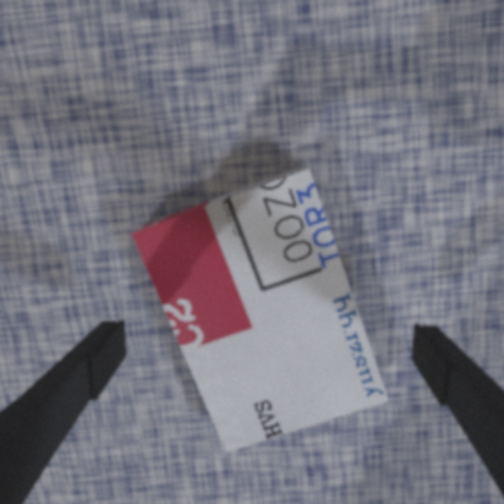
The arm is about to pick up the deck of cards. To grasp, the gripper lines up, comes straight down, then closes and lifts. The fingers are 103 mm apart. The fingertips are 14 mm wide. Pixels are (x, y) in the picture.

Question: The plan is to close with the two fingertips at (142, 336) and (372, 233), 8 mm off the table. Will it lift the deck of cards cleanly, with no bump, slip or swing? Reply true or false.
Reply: true
